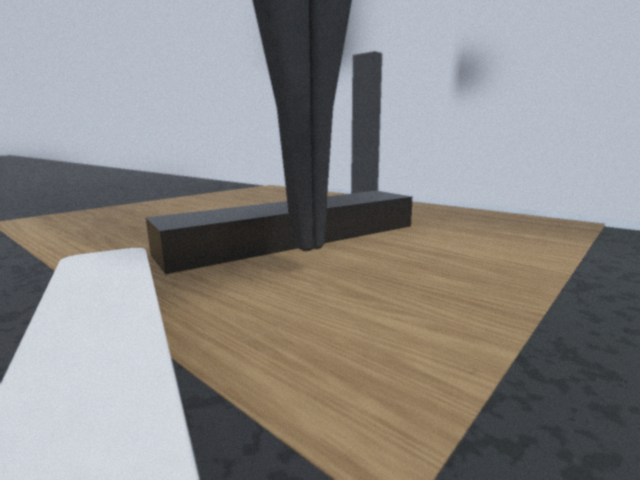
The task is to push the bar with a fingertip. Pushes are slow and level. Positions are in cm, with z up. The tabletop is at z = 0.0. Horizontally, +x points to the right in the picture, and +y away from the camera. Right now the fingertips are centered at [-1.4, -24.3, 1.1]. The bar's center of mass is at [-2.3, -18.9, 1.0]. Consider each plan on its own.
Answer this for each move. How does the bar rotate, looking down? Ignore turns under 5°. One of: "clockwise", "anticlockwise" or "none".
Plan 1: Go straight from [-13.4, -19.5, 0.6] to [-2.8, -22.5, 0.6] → anticlockwise
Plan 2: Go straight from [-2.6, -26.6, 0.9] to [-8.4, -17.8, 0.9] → clockwise
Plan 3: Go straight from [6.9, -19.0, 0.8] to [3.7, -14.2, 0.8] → anticlockwise
